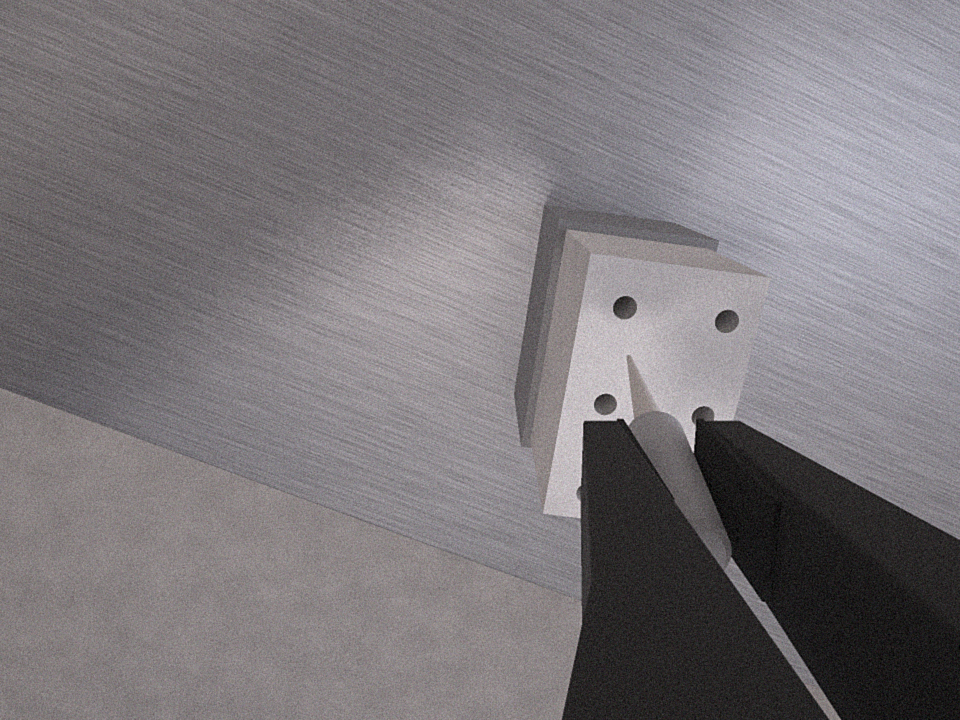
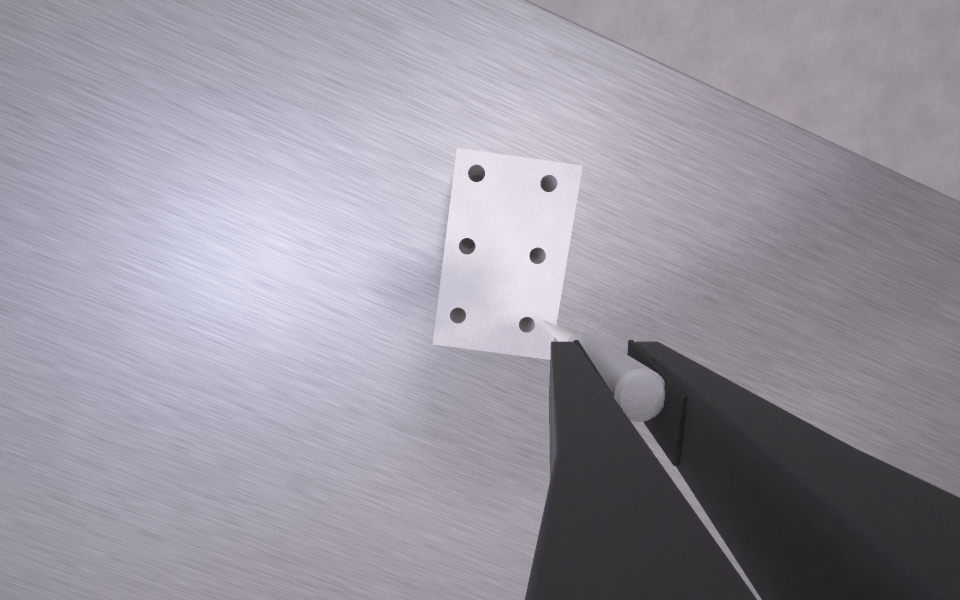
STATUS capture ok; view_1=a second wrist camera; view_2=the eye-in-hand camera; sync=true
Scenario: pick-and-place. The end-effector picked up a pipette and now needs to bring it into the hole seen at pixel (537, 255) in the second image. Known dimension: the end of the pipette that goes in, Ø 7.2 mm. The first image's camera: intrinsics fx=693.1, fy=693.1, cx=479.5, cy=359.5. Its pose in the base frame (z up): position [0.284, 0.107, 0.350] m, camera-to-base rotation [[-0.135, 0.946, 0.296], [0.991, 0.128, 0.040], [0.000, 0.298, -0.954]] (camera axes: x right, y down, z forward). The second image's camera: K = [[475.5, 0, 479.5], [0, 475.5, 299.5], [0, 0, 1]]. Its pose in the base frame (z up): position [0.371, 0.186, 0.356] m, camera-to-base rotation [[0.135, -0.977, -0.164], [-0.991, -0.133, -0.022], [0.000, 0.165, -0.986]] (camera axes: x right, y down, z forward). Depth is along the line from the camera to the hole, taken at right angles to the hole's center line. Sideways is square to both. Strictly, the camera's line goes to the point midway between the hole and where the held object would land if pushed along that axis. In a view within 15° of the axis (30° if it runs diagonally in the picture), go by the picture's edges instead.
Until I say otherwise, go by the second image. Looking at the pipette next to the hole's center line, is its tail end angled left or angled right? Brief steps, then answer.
Tip at (543, 321)
50 mm back along its center line: (582, 350)
If it were straight, that would be at (565, 356)
The difference has a component of 16.3 px right
At about 3.3 px/mm, that's 16.3 / 3.3 = 4.9 mm
Its tail end leans asin(4.9 / 50) = 6° that way, so its tip points left
Final answer: right
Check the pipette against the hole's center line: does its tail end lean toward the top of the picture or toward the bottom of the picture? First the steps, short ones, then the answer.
Tip at (543, 321)
50 mm back along its center line: (582, 350)
If it were straight, that would be at (565, 356)
The difference has a component of 5.5 px toward the top of the picture
At about 3.19 px/mm, that's 5.5 / 3.19 = 1.7 mm
Its tail end leans asin(1.7 / 50) = 2° that way, so its tip points toward the bottom of the picture
Final answer: up
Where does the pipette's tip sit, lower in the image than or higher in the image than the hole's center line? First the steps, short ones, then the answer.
Tip at (543, 321), hole at (537, 255)
Gap along the axis ≈ 28.1 mm
Pushed straight in, it lands at (535, 309)
Its miss has a component of 53.3 px toward the bottom of the picture
Scale that way ≈ 2.15 px/mm
Offset = 53.3 / 2.15 = 24.8 mm
Final answer: lower
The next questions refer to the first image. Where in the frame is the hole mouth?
(605, 404)
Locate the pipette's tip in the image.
(628, 357)
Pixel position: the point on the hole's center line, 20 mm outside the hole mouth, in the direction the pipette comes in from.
(617, 428)
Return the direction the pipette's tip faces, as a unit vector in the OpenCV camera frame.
[0.10, -0.33, 0.94]
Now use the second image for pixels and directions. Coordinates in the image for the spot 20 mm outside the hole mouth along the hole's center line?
(543, 259)
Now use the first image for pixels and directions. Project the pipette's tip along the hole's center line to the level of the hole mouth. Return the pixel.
(610, 330)
